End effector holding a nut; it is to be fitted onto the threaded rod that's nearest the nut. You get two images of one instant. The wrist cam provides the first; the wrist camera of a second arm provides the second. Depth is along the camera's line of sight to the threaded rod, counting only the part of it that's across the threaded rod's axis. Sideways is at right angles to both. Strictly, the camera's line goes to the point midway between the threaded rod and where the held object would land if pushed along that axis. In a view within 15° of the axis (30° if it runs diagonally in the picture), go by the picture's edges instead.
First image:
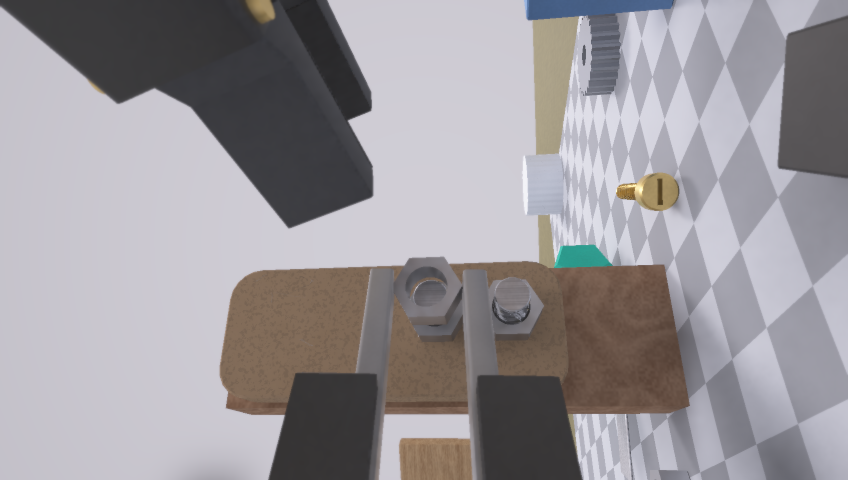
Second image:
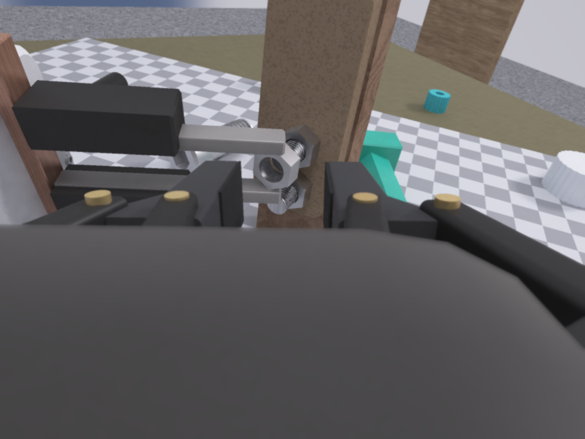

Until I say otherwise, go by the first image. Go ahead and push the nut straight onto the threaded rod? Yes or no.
Yes. It's lined up and straight, so guide it straight on.
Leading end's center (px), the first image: (429,296)
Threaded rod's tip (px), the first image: (430,296)
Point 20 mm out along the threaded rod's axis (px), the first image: (421,270)
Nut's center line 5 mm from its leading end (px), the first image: (427,290)
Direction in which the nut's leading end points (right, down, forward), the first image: [0.12, 0.40, 0.91]
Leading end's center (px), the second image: (281,161)
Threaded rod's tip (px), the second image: (281,161)
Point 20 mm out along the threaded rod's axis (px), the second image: (256,183)
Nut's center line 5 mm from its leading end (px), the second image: (275,166)
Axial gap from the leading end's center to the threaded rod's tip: 0.1 mm
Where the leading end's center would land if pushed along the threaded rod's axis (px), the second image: (281,161)
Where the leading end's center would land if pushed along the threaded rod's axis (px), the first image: (430,296)
